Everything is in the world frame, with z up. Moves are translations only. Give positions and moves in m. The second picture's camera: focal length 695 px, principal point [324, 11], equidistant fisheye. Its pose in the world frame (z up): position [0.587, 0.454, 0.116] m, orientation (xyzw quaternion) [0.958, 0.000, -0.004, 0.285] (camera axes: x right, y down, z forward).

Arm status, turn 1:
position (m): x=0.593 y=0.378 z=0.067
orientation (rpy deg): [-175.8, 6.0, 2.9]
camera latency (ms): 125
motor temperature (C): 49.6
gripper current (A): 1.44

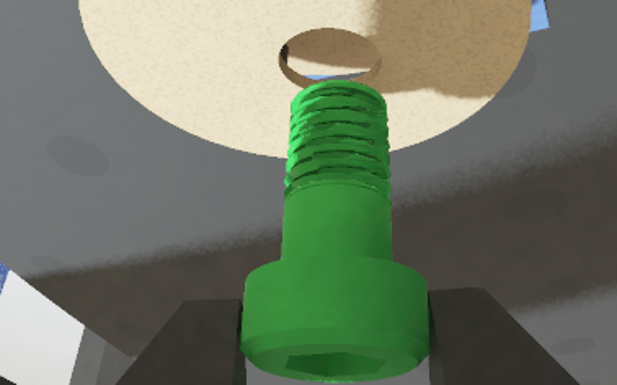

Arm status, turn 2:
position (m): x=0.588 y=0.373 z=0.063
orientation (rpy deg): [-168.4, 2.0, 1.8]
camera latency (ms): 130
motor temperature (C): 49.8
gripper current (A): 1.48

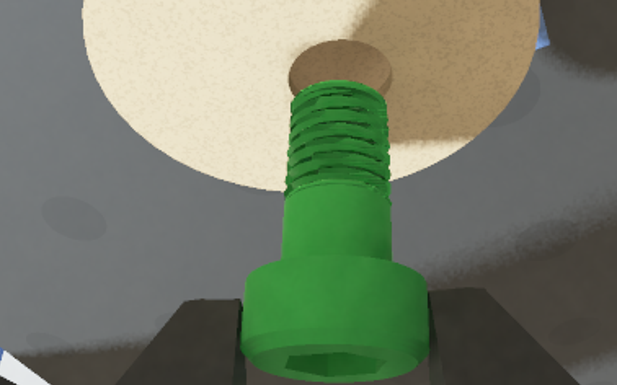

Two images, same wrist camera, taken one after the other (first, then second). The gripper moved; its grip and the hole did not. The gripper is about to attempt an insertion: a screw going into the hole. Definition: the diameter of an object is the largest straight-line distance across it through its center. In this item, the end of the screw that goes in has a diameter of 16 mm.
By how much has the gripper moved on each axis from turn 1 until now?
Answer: x=-0.005 y=-0.005 z=-0.004

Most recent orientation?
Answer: [-168.4, 2.0, 1.8]

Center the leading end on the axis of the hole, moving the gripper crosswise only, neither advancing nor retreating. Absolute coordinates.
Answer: x=0.588 y=0.375 z=0.063

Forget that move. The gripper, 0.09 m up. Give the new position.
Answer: x=0.588 y=0.373 z=0.153
